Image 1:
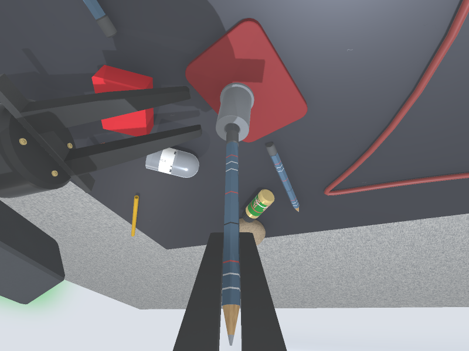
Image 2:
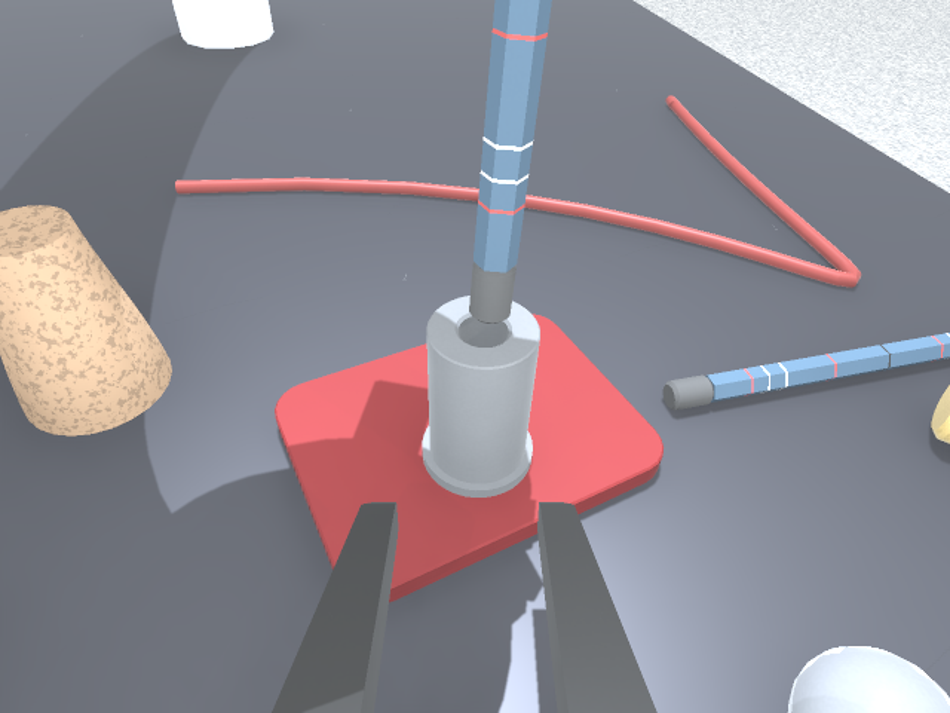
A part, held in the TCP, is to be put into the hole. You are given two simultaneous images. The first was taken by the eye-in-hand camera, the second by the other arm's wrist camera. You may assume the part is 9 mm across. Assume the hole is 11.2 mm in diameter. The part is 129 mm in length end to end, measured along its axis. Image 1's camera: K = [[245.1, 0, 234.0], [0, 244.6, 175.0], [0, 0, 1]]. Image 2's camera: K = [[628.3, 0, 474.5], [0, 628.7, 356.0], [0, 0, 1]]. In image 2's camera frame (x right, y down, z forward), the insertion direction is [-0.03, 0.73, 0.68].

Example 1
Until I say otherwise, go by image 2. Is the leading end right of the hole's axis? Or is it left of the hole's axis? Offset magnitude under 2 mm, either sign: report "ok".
ok
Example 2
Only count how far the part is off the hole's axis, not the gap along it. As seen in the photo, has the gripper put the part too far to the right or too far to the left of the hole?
It has put it too far to the right.
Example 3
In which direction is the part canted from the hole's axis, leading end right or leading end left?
Left
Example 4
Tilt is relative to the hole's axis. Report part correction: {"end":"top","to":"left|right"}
{"end":"top","to":"left"}
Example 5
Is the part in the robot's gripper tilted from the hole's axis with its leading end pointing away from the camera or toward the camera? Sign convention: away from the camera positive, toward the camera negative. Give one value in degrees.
-5
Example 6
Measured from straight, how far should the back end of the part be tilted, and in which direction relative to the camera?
5°, toward the camera
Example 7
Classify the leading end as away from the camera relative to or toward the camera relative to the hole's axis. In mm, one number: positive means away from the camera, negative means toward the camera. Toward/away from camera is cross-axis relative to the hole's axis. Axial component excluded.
0
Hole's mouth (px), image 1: [232, 129]
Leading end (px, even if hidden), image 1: [232, 133]
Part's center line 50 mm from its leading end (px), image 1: [232, 188]
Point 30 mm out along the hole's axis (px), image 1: [227, 157]
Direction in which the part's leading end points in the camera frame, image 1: [0.00, -0.77, 0.63]
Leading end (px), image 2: [489, 314]
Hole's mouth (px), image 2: [483, 328]
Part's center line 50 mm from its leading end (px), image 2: [516, 68]
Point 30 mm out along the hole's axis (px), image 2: [490, 207]
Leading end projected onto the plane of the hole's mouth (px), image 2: [488, 327]
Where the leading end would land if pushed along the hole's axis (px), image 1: [233, 130]
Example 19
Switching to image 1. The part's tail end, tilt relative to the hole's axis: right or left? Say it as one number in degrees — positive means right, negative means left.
6
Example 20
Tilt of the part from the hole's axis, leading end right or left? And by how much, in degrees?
Left, 6 degrees
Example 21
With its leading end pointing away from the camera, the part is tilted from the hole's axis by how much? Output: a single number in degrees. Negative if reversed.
-1
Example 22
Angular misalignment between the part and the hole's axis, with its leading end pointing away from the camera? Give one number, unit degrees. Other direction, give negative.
-1
